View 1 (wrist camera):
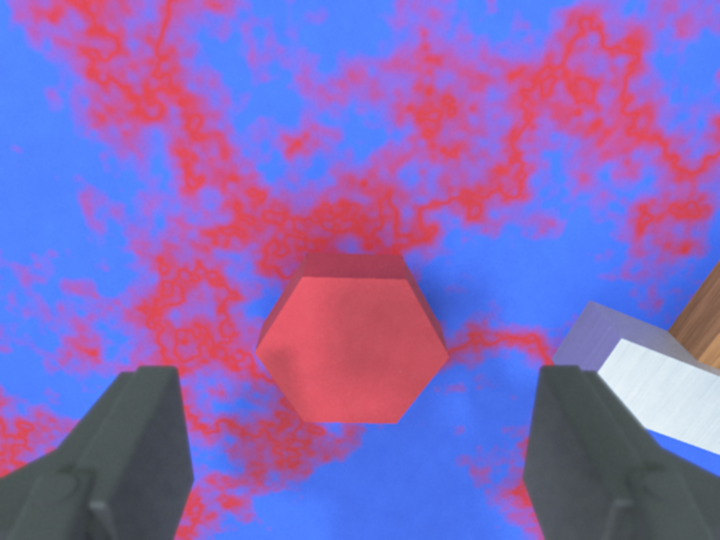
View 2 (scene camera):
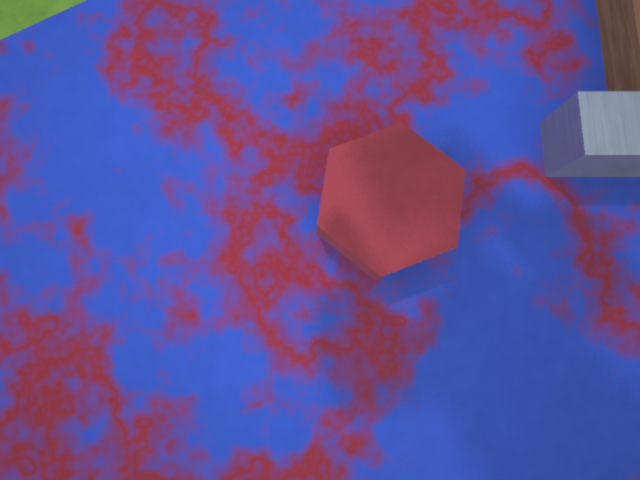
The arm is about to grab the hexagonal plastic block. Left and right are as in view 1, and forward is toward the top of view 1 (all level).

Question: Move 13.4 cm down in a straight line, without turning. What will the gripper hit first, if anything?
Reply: The table
